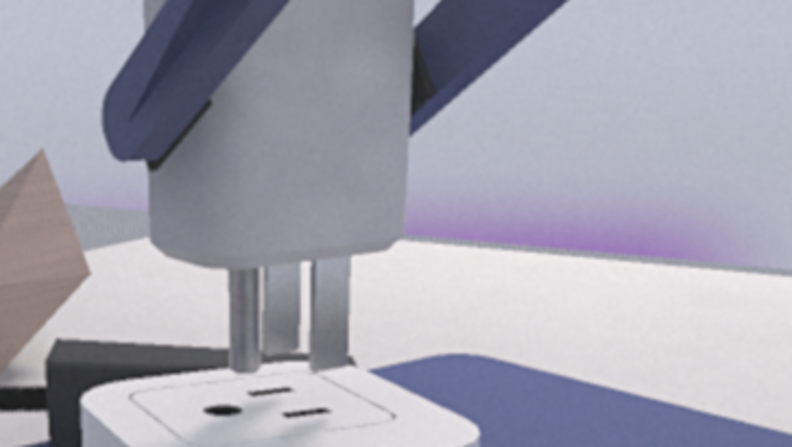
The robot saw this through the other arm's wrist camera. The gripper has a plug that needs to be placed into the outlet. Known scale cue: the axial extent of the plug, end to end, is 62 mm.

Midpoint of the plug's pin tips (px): [276, 365]
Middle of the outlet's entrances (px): [257, 405]
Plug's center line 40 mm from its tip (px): [279, 93]
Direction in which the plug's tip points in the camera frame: [0.01, 0.94, 0.34]
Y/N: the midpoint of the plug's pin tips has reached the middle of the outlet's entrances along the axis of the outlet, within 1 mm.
No
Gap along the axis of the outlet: 6 mm
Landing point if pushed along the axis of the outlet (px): [276, 402]
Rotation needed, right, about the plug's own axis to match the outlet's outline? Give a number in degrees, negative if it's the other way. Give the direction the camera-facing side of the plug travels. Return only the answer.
-9
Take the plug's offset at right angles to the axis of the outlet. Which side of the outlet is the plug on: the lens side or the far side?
the far side
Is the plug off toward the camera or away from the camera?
away from the camera
